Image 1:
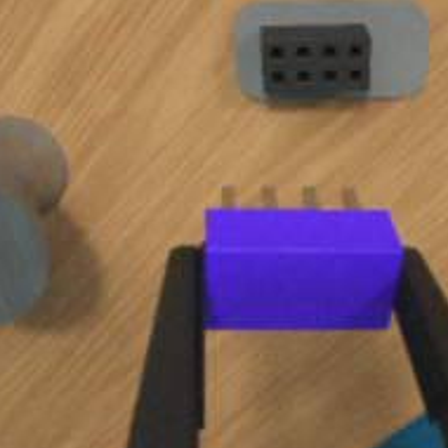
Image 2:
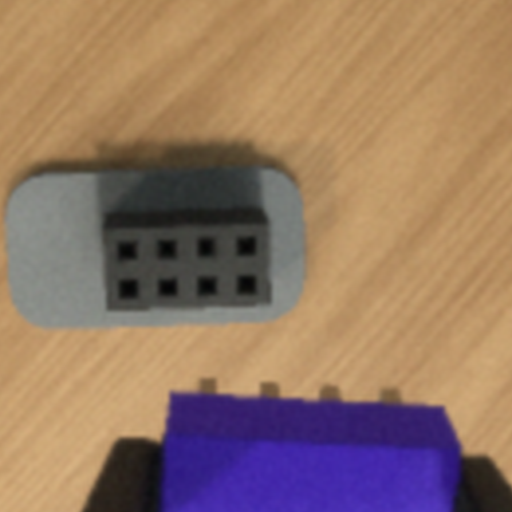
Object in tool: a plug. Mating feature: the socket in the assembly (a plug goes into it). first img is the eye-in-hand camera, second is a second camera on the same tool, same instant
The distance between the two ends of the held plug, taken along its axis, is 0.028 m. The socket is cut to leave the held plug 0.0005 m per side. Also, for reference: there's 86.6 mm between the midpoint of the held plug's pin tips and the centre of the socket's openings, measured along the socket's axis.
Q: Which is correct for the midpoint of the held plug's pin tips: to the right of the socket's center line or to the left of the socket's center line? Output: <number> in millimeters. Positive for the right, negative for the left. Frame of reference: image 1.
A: -11.5
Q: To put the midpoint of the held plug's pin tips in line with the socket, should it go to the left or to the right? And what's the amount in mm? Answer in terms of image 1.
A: right, 11.5 mm
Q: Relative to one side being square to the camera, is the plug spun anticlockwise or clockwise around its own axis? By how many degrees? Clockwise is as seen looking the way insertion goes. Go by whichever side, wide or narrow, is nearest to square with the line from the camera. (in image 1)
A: clockwise, 13°
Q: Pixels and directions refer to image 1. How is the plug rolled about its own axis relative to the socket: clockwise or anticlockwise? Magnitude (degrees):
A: clockwise, 5°
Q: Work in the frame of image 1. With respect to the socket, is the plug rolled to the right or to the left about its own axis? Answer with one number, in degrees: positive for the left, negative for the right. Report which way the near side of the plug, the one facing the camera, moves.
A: -5
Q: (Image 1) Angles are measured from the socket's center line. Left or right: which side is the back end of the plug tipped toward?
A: Right
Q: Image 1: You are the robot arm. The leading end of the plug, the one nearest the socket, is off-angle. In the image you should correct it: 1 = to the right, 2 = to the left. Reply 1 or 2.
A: 1
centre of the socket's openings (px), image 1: [316, 65]
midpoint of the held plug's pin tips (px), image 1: [286, 209]
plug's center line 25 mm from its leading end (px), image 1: [300, 281]
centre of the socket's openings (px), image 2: [187, 267]
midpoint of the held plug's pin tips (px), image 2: [296, 419]
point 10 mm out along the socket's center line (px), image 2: [189, 280]
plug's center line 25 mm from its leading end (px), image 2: [306, 499]
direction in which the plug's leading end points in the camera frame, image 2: [0.02, -0.18, 0.98]
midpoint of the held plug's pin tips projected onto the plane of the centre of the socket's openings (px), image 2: [244, 262]
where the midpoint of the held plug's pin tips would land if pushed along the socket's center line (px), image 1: [279, 68]
